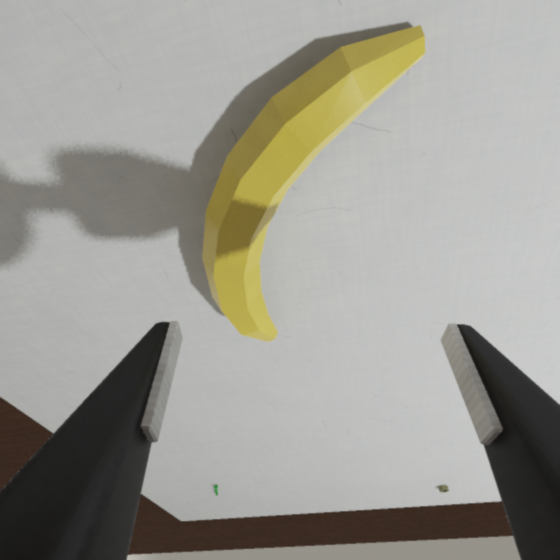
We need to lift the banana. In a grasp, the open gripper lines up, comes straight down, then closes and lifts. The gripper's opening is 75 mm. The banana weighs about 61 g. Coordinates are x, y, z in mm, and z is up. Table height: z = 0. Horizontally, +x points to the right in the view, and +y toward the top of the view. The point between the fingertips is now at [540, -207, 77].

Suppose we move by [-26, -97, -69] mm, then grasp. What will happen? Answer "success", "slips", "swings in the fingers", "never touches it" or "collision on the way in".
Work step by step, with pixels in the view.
Open fingertips: [190, 341] and [315, 342]
Their height above the table: 8 mm
Way in: clear.
The fingers overlap it by 2 mm from their tips.
They meet a corner or a slope.
That's too steep for friction to hold.
Answer: slips

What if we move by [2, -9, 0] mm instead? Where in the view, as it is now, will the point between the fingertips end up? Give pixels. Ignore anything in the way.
[317, 349]

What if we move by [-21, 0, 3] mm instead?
[238, 337]
